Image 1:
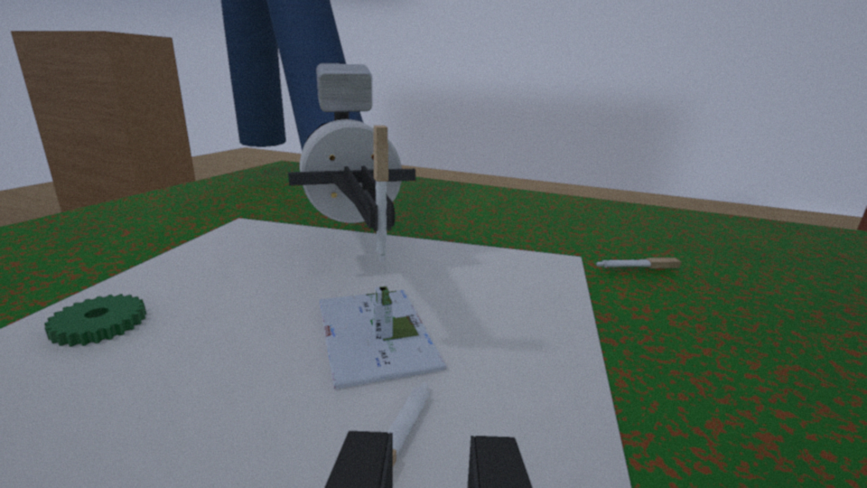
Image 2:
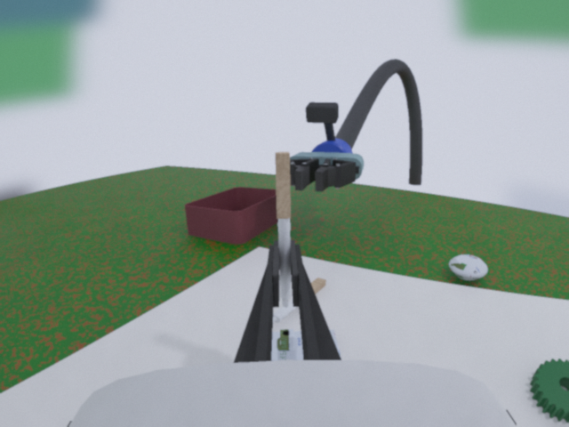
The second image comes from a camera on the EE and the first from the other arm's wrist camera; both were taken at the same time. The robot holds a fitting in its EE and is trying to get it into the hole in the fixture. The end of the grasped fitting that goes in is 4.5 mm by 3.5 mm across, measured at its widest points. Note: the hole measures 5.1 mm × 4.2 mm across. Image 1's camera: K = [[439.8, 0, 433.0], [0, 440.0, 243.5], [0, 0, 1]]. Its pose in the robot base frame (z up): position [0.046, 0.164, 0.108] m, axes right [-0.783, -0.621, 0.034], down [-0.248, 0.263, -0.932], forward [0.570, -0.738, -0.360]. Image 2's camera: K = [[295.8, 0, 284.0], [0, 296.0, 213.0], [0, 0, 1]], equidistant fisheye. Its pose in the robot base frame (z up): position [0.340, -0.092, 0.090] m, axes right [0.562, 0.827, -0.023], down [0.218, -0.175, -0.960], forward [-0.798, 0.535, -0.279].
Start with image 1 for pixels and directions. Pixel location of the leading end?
(381, 261)

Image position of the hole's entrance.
(382, 288)

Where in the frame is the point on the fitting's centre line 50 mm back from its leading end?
(381, 182)

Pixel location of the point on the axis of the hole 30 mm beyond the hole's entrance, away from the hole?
(381, 245)

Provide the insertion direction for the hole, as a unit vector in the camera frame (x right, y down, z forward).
[-0.03, 0.93, 0.36]

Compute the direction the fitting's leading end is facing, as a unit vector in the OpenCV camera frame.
[-0.03, 0.93, 0.36]

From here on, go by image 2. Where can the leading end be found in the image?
(286, 306)

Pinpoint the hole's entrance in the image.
(286, 333)

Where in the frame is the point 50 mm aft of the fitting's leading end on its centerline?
(283, 219)

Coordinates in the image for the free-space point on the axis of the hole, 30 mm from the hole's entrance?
(285, 289)

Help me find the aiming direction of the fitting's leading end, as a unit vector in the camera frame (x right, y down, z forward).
[0.02, 0.96, 0.28]

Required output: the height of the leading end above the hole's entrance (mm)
19.4 mm

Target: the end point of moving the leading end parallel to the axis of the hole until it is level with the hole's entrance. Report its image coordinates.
(286, 333)

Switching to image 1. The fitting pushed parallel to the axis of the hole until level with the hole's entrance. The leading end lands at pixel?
(382, 288)

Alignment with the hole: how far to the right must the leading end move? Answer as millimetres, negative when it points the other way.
0.0

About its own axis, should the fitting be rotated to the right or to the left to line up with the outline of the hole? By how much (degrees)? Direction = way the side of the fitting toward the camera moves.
Unclear from this view: probably between 39° left and 8° right. I'd look again from closer, or from another side.
